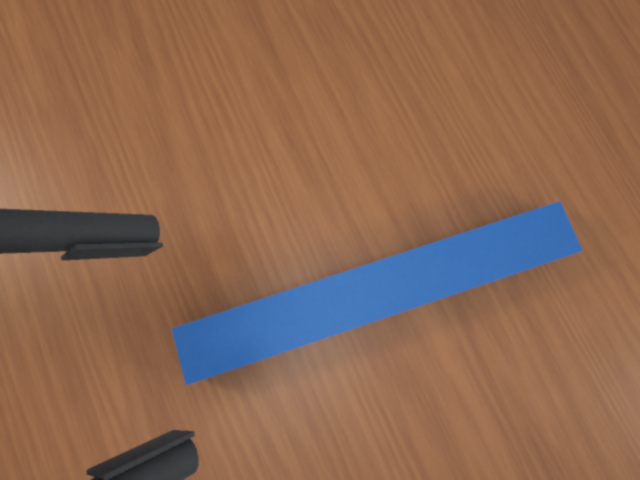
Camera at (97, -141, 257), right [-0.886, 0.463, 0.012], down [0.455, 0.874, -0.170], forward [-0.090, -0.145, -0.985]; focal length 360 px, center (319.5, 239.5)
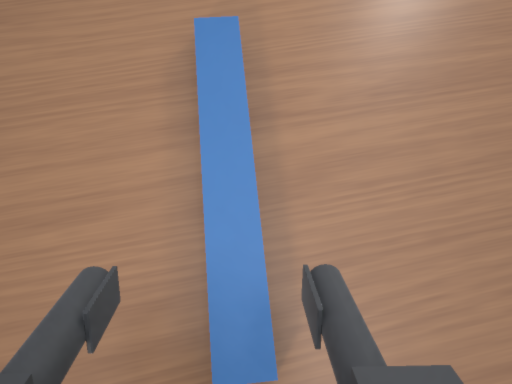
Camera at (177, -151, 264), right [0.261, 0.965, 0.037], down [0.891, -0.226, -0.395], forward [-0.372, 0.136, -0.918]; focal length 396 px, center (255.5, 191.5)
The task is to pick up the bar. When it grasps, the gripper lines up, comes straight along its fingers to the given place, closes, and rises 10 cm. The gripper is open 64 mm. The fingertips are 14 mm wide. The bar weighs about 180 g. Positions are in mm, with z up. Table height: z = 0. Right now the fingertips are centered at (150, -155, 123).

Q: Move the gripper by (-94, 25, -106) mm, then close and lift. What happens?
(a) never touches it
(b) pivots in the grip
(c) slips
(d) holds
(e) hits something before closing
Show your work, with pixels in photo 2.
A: Open fingertips: (181, 169) and (273, 169)
Their height above the table: 17 mm
Way in: clear.
The fingers overlap it by 11 mm from their tips.
Width at the pads: 36 mm
Once gripped, the pads press on it about 5° from head-on.
Weight: about 180 g
Center of mass: (228, 171)
The pads can hold that.
Answer: d

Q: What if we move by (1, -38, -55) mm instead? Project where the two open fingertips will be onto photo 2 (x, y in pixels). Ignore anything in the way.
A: (70, 328) and (209, 326)

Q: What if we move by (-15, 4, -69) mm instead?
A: (159, 278) and (281, 277)

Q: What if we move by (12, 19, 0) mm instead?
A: (178, 302) and (362, 300)

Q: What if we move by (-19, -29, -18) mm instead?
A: (53, 262) and (213, 261)

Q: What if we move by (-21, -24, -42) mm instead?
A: (86, 269) and (226, 268)

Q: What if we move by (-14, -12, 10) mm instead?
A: (70, 246) and (260, 245)

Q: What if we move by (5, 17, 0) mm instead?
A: (170, 284) and (351, 282)

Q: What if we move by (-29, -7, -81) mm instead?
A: (139, 263) and (253, 262)
